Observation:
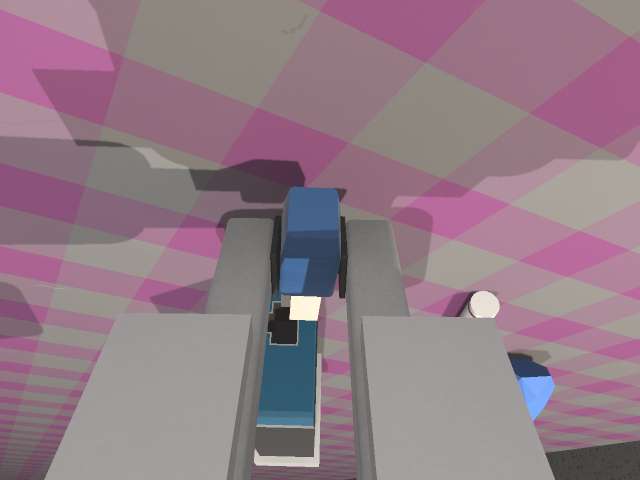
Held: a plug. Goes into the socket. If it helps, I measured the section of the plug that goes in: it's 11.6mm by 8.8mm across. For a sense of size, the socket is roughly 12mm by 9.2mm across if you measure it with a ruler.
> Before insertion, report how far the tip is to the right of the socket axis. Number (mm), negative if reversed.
+5.3
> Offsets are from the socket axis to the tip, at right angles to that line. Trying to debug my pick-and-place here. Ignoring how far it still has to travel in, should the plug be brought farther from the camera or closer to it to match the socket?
Farther
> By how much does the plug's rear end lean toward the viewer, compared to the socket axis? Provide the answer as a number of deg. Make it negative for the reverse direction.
-3.3
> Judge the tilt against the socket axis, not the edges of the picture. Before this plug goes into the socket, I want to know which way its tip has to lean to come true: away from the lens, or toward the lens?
Away from the lens
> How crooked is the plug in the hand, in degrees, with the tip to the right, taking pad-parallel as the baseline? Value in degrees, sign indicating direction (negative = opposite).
-3.3
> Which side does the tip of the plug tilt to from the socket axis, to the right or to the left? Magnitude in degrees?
left, 3.6 degrees
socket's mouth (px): (284, 322)
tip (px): (303, 298)
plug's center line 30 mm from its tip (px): (311, 230)
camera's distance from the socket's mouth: 15.1 cm
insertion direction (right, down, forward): [-0.02, 0.48, 0.88]
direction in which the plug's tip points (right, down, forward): [-0.07, 0.54, 0.84]
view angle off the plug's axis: 26.3 degrees
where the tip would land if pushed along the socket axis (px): (304, 326)
